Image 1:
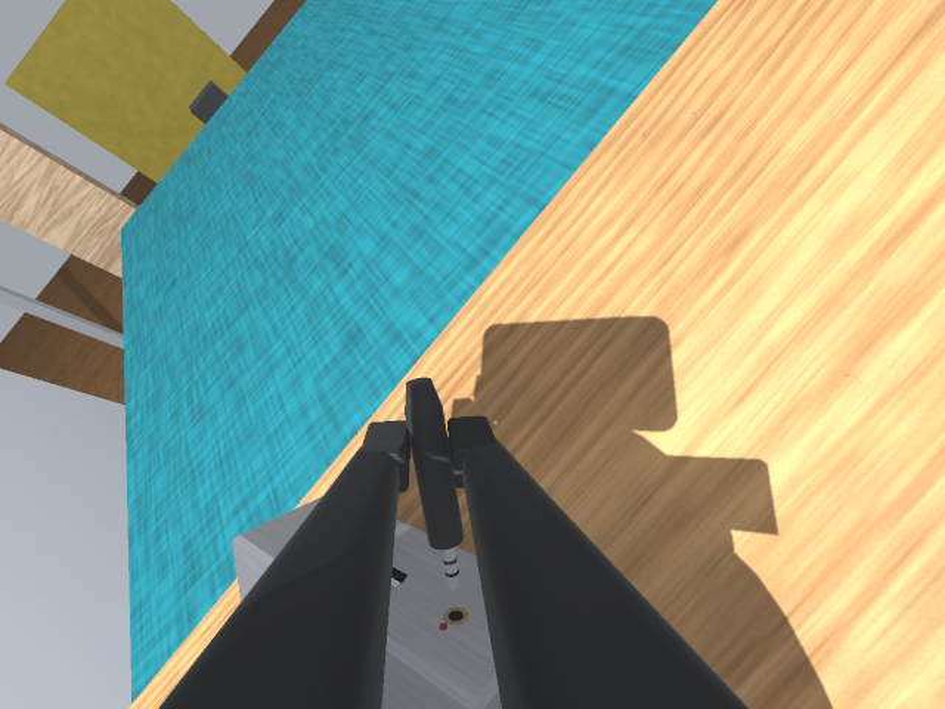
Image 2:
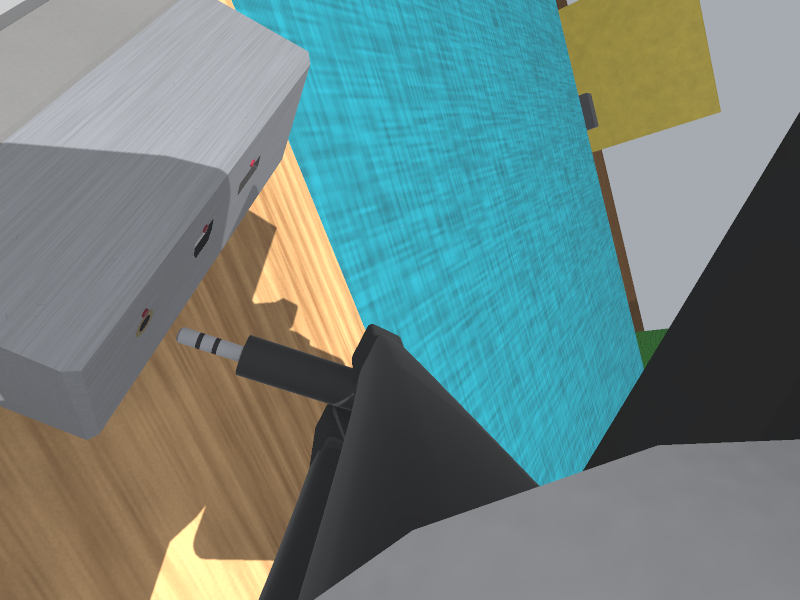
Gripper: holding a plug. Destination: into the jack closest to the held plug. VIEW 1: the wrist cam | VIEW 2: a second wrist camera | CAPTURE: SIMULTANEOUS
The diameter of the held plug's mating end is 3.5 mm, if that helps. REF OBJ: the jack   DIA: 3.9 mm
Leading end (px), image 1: [454, 586]
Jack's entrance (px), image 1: [456, 615]
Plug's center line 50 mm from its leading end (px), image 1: [422, 403]
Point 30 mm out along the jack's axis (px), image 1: [452, 507]
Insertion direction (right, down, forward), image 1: [0.03, 0.98, 0.20]
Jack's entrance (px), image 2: [144, 323]
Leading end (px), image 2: [178, 334]
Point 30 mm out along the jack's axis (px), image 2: [279, 382]
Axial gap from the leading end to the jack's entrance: 7 mm
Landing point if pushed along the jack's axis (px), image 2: [148, 320]
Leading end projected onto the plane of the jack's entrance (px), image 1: [455, 609]
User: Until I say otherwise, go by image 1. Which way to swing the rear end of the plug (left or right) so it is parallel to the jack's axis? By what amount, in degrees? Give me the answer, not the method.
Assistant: Right, 7°
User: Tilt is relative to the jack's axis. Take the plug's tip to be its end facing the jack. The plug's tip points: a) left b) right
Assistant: b
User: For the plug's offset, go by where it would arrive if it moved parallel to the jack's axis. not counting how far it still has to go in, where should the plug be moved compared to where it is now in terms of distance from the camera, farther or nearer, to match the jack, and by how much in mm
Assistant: nearer, 2 mm
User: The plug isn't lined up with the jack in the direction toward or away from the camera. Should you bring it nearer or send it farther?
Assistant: Nearer
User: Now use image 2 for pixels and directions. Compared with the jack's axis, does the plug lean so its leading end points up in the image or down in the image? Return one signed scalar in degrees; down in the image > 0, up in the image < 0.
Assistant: 6
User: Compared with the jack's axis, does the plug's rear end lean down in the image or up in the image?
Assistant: Up
